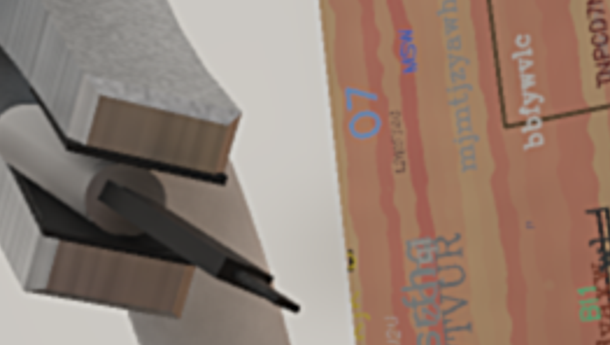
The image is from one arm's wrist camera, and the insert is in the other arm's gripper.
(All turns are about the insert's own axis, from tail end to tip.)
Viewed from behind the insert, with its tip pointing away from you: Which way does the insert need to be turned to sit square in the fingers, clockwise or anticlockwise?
Clockwise

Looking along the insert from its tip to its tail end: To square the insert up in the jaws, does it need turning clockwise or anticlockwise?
Anticlockwise
